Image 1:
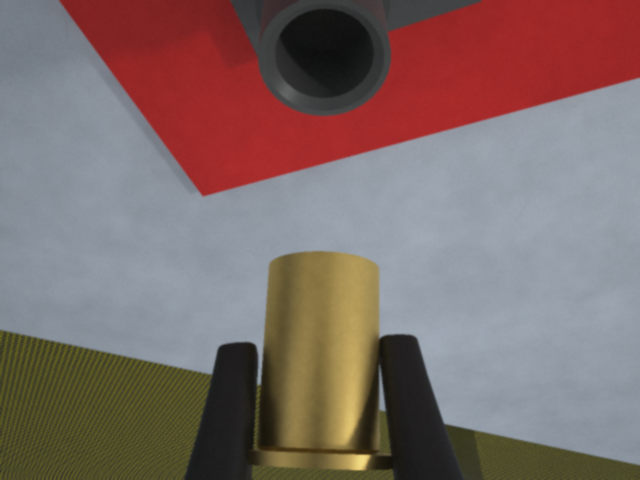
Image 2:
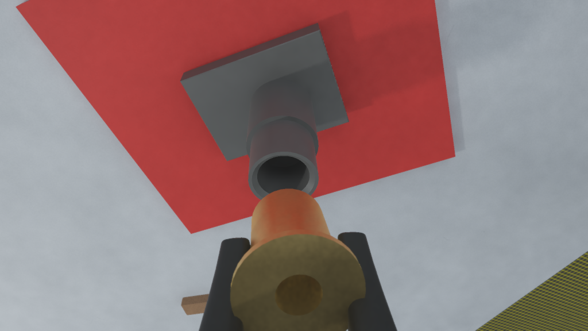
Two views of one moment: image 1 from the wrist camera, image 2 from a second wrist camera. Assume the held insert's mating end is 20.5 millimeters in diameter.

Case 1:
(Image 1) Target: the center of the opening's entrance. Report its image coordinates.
(324, 61)

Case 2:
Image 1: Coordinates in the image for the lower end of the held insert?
(323, 269)

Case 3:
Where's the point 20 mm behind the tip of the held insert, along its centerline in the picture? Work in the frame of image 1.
(320, 379)

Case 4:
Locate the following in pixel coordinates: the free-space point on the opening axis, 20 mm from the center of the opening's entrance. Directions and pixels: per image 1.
(326, 121)

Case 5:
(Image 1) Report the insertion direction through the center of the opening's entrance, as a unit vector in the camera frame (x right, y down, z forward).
[-0.01, -0.77, 0.64]

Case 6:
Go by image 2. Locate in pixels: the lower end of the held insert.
(287, 222)

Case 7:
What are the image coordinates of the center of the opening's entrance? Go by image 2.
(283, 180)

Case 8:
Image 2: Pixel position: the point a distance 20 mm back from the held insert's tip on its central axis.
(293, 259)

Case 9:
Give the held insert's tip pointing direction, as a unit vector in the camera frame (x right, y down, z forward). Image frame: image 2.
[-0.09, -0.30, 0.95]

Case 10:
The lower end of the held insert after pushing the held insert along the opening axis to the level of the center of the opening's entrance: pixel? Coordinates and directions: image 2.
(284, 142)

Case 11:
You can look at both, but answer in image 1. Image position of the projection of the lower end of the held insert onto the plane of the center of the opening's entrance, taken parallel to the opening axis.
(320, 130)

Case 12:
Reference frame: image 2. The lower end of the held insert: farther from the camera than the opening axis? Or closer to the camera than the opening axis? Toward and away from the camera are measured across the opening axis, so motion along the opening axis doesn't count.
closer

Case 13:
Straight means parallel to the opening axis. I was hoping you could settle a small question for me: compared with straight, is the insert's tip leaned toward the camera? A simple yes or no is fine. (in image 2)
No

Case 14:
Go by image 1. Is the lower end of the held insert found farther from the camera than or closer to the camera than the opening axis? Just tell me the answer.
farther

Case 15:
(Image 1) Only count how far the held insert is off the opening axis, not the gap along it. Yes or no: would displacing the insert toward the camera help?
Yes
